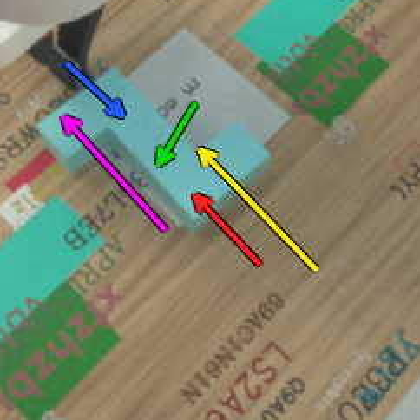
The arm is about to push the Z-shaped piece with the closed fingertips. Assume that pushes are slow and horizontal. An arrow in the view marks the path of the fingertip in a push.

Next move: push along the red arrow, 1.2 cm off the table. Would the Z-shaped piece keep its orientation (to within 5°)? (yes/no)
yes
